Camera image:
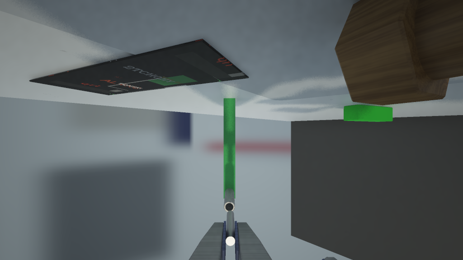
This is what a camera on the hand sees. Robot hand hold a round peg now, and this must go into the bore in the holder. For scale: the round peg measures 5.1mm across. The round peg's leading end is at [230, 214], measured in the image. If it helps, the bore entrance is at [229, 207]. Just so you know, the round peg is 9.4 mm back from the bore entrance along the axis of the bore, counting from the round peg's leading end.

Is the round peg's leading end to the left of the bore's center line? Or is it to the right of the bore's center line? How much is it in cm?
0.08 cm right

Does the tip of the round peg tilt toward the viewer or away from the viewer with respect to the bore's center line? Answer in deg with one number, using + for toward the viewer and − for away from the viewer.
0

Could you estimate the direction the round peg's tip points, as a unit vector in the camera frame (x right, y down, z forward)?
[0.00, 0.00, 1.00]

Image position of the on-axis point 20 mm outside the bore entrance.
[229, 219]

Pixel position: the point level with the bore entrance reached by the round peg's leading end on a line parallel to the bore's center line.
[230, 208]
